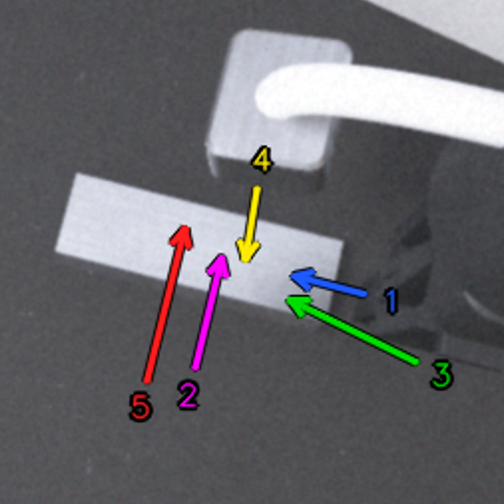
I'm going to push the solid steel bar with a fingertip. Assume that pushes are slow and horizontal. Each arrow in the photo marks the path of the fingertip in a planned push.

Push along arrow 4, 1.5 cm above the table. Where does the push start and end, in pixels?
From (257, 188) to (245, 259)

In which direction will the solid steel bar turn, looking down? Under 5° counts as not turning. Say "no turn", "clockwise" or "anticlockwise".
clockwise
